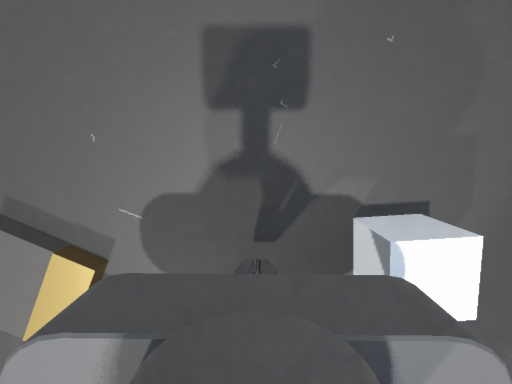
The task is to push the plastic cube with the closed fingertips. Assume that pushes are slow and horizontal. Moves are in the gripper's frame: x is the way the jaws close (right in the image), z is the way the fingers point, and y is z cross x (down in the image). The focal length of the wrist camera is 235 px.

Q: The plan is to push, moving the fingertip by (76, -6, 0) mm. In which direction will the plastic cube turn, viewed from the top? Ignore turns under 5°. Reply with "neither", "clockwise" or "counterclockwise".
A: neither
